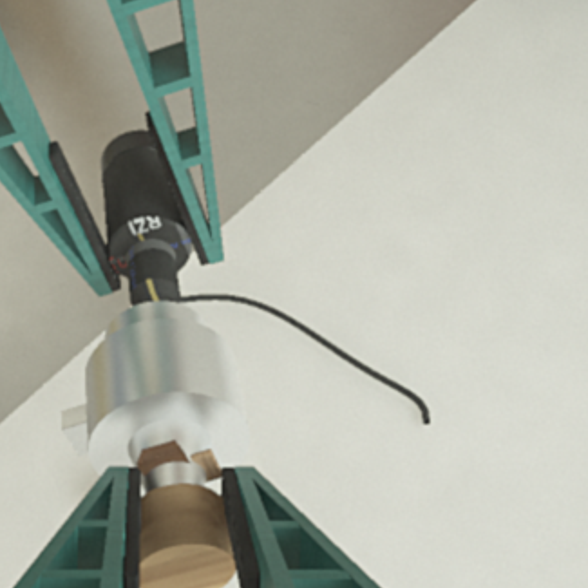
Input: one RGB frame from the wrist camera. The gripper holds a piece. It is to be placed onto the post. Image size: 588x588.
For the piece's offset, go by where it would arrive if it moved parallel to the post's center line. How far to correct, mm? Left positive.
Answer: -0.8 mm
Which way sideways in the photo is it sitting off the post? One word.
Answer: left
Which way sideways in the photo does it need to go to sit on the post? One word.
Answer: right
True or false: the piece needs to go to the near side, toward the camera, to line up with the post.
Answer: False
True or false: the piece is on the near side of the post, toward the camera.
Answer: True
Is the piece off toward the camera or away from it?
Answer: toward
